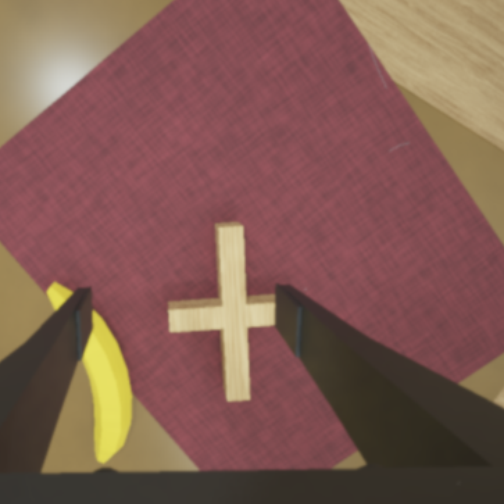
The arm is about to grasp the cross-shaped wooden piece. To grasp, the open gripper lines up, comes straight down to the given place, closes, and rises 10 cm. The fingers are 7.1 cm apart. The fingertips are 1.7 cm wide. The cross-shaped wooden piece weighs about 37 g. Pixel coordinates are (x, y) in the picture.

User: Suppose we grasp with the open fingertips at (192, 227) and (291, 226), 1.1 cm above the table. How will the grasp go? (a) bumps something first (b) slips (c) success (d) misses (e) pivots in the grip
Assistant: c
